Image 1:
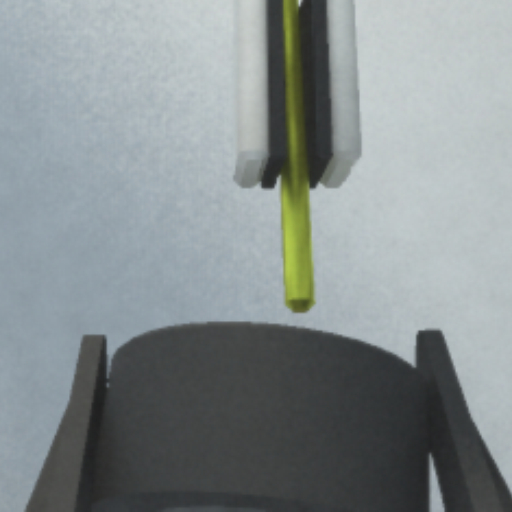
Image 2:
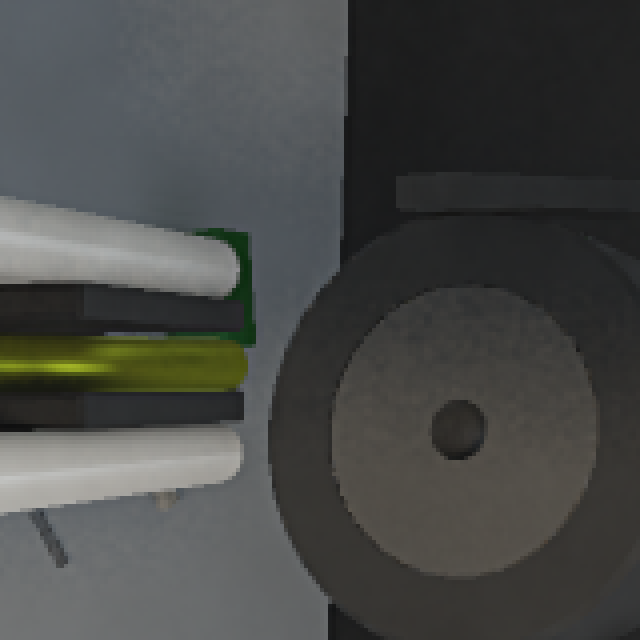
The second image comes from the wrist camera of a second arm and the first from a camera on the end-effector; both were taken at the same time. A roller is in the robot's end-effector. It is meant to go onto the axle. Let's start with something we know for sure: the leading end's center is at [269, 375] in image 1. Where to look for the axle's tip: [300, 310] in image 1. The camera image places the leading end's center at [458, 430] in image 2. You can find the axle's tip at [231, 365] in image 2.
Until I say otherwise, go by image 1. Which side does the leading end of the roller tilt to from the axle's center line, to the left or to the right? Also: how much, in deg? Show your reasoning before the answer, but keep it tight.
Leading end at [269, 375]
10 mm back along its center line: [263, 454]
If it were straight, that would be at [271, 454]
The difference has a component of 8.3 px to the left
At about 7.64 px/mm, that's 8.3 / 7.64 = 1.1 mm
Its tail end leans asin(1.1 / 10) = 6° that way, so its leading end points to the right
Answer: Right, 6 deg
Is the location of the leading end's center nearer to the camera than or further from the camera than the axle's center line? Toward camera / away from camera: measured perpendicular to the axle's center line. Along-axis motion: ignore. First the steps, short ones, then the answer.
Image 1: leading end at [269, 375], axle at [300, 310]
Image 2: leading end at [458, 430], axle at [231, 365]
Let g be the gap along the axis, d the offset away from image 1's camera, and s the offset to the right in image 1
s ≈ -4.9 mm
In image 1 it looks 8.1 mm out along the axis: 0.95 g + 0.31 d = 8.1
In image 2 it looks 21.6 mm out along the axis: 0.52 g - 0.85 d + 0.06 s = 21.6
Solving: g = 14.1 mm, d = -17.1 mm
Answer: Nearer
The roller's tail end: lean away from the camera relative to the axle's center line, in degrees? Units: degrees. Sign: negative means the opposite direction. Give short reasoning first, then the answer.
If it were straight, the roller would be seen about 75° from end-on
It's seen about 74° from end-on
Its tail end leans 75 - 74 = 1° nearer to the camera, so its leading end points further from the camera
Answer: -1
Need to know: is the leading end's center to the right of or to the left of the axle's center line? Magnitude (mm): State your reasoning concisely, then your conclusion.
Leading end at [269, 375], axle at [300, 310]
Gap along the axis ≈ 14.2 mm
Pushed straight on, it lands at [266, 272]
Its miss has a component of 32.5 px to the left
Scale that way ≈ 6.68 px/mm
Offset = 32.5 / 6.68 = 4.9 mm
Answer: Left, 4.9 mm
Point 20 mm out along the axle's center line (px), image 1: [306, 449]
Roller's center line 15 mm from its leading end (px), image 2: [521, 442]
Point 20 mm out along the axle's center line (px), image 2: [334, 366]
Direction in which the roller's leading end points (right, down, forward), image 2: [-0.52, -0.06, -0.85]
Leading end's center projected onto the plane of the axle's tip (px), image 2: [390, 433]
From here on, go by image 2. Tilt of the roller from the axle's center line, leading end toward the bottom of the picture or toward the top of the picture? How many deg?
Up, 6 deg
